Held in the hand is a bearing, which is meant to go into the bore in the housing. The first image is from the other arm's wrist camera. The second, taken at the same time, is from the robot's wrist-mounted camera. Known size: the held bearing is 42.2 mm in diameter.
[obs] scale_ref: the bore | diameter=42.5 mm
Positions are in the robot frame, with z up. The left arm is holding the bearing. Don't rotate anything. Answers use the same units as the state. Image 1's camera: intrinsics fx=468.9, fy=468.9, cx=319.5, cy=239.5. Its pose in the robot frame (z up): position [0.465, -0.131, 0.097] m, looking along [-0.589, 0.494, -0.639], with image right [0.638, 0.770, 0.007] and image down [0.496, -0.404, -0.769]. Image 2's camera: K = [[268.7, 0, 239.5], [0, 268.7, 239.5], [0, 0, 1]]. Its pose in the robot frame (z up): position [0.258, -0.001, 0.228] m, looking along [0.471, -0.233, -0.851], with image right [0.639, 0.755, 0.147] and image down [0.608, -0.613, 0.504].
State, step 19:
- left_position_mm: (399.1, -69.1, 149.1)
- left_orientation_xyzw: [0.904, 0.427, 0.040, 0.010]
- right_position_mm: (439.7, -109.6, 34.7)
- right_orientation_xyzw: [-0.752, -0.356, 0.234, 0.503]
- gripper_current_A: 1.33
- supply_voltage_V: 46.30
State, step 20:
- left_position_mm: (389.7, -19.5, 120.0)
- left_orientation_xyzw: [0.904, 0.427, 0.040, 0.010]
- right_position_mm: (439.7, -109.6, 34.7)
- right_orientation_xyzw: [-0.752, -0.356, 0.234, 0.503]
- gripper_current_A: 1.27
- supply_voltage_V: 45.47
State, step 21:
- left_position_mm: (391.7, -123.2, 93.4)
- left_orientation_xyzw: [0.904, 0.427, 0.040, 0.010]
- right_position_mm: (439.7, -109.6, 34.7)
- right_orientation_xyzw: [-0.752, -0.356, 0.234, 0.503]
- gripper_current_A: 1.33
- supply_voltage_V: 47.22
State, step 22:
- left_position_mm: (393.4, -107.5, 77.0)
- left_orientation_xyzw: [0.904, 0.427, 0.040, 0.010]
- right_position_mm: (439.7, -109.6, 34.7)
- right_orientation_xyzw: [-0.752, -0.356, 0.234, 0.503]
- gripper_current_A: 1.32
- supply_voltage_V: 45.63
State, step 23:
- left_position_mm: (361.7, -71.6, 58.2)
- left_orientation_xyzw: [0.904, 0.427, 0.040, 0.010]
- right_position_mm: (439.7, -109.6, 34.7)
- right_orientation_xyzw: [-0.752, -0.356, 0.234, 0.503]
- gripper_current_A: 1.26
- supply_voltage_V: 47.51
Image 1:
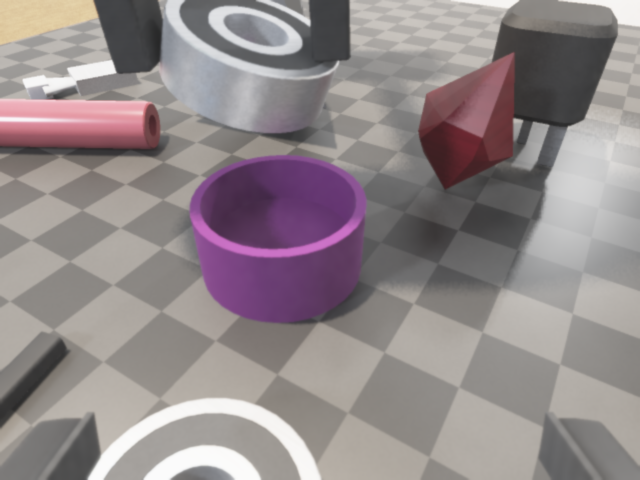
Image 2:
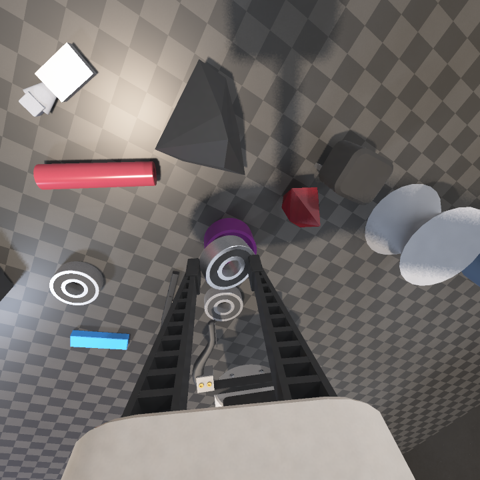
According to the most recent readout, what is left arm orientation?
[0.904, 0.427, 0.040, 0.010]
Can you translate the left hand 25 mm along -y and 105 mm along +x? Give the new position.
(466.7, -96.6, 58.2)
